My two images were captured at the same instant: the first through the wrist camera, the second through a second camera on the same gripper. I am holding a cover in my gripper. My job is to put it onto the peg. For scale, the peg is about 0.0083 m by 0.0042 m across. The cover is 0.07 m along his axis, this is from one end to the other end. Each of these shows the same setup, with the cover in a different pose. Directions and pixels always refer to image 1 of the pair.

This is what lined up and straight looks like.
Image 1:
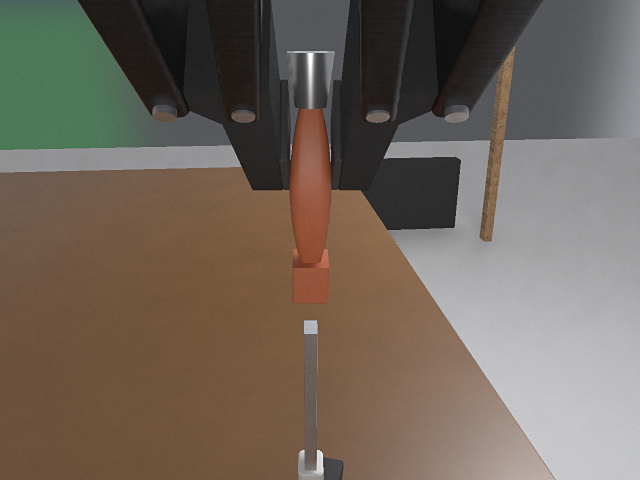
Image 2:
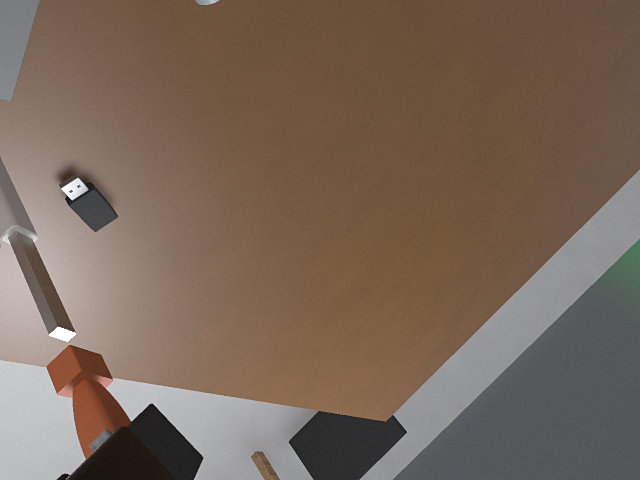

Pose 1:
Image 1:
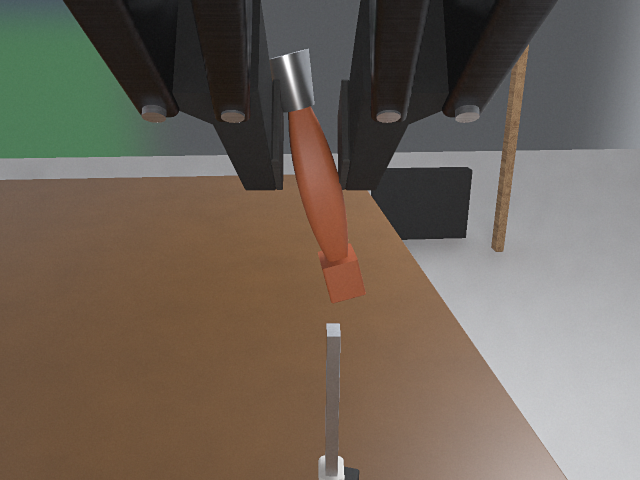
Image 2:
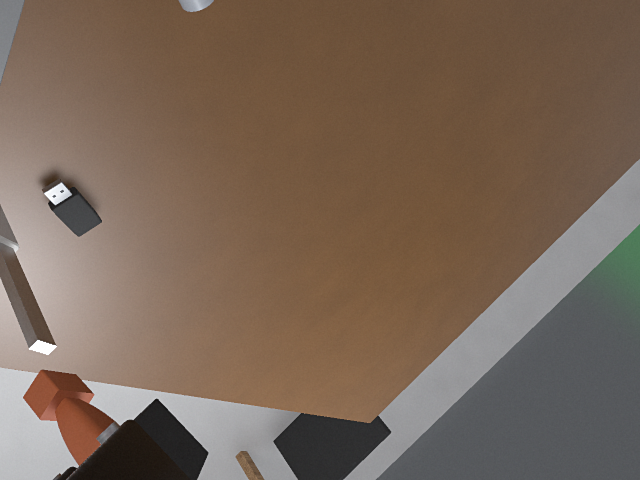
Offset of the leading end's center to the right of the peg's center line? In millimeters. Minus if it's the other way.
3

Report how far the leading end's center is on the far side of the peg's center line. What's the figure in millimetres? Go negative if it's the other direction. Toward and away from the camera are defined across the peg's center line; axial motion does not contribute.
1

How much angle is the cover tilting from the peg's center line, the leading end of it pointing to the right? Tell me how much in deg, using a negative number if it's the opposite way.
14

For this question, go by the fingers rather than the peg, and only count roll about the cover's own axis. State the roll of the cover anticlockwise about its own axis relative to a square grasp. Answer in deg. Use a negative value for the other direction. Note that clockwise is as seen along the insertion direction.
5

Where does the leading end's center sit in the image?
(345, 289)

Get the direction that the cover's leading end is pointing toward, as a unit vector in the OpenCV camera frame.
[0.25, 0.91, 0.32]

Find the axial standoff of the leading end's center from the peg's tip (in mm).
13
